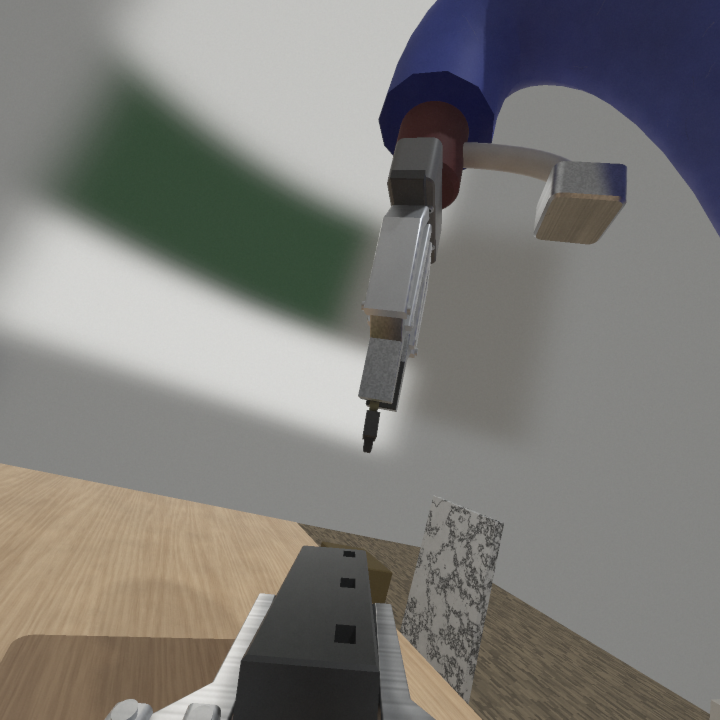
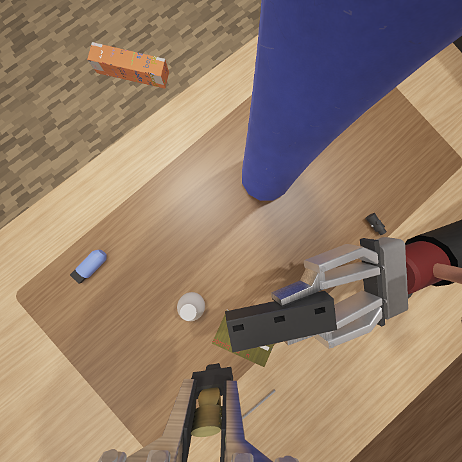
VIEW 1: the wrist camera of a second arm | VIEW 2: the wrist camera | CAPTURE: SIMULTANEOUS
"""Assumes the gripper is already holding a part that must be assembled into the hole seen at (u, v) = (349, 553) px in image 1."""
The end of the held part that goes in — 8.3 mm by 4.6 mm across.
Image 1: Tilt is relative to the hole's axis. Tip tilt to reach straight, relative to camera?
4.3° away from the camera.
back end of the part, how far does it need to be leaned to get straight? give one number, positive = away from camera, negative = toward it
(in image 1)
-4.3°
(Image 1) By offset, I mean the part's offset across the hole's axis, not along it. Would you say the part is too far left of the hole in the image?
No
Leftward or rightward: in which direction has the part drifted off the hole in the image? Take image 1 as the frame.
Rightward
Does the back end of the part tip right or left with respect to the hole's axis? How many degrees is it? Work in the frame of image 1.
4.9 degrees right
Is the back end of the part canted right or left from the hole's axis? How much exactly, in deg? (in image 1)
4.9 degrees right
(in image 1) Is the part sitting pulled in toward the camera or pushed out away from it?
Pushed out away from the camera, 18.5 mm.
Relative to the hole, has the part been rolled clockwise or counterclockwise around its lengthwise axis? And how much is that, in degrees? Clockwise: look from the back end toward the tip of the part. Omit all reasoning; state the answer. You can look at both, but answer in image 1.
1.1 degrees clockwise
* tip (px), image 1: (366,452)
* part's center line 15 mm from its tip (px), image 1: (371,422)
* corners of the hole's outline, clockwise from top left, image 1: (343,550), (355,551), (355,557), (343,556)
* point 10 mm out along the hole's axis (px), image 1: (351,528)
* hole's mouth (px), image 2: (238,327)
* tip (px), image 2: (214,366)
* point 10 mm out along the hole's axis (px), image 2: (239,335)
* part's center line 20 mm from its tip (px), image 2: (210,392)
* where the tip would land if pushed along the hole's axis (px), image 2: (213,327)
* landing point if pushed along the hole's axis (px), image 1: (360,543)
